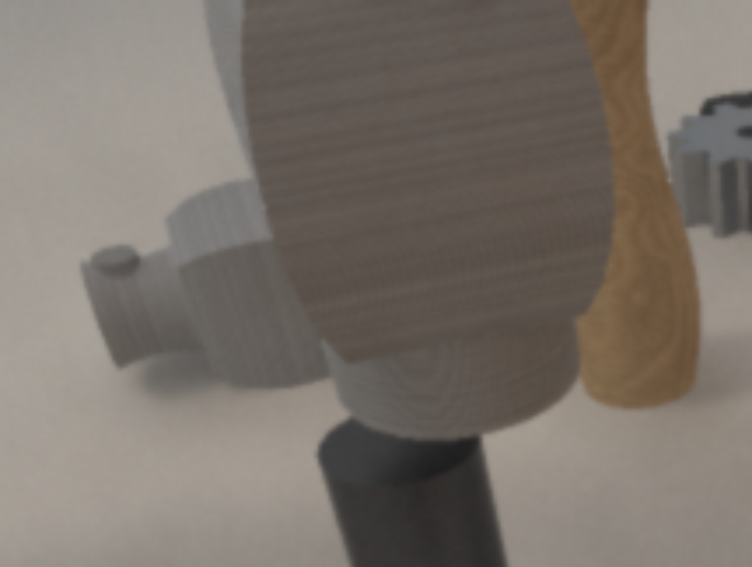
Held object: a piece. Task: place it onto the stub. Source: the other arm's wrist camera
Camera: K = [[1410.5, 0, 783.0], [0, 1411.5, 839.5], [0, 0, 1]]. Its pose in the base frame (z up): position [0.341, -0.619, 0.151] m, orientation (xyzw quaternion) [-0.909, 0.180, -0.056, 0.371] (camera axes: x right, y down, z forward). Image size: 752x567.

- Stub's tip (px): (399, 442)
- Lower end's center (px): (460, 374)
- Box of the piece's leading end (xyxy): [337, 315, 580, 440]
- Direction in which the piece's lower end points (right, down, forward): [0.02, 0.67, 0.74]
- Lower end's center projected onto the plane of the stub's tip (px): (472, 430)
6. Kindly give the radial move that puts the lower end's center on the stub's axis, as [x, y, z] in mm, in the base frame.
[-10.3, 1.1, 0.0]
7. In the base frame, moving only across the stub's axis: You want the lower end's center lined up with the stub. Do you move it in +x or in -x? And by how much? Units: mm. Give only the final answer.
-x, 10.3 mm
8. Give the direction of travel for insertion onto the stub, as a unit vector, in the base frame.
[0.00, 0.00, -1.00]
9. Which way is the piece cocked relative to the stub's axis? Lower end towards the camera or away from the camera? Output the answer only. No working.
Away
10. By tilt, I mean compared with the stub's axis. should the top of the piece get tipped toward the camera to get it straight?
no
